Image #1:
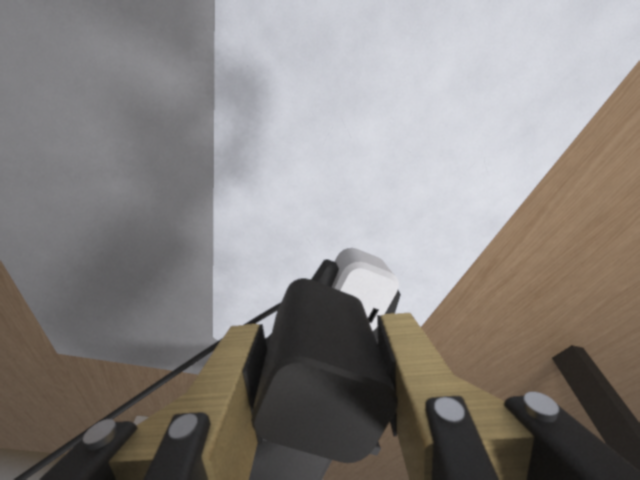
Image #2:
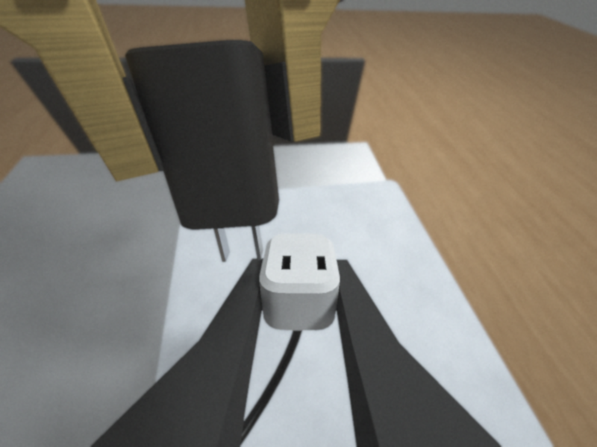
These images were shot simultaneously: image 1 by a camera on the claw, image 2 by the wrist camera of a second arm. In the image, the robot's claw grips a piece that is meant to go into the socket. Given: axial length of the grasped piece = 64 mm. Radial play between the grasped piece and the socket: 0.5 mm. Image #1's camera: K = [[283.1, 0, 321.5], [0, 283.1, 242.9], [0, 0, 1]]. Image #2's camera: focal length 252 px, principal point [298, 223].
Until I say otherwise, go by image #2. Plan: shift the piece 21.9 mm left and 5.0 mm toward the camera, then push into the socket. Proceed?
No. That move goes the wrong way. Tilt the piece's rear end 4° right and 2° toward the camera, pivoting on its tip. Move the piece 21.9 mm right and 5.0 mm toward the camera. Then guide it straight in.
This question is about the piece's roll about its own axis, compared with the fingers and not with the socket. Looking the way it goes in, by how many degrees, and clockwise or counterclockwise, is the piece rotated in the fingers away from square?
It's rotated 28° clockwise away from square.
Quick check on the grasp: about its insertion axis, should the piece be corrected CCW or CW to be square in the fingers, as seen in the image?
CCW
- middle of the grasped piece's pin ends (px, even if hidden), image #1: [318, 292]
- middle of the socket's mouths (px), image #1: [360, 311]
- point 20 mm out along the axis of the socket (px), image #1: [371, 339]
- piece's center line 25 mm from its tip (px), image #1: [319, 323]
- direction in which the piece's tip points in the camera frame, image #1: [-0.04, -0.27, 0.96]
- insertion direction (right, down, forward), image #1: [-0.09, -0.32, 0.94]
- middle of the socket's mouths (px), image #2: [303, 262]
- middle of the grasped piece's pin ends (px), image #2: [243, 256]
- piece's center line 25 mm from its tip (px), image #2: [230, 193]
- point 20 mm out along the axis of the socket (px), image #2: [304, 213]
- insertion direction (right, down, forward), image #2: [-0.01, 0.87, 0.50]
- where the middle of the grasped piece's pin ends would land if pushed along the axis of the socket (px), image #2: [243, 258]
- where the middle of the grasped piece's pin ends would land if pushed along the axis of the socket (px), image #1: [318, 292]
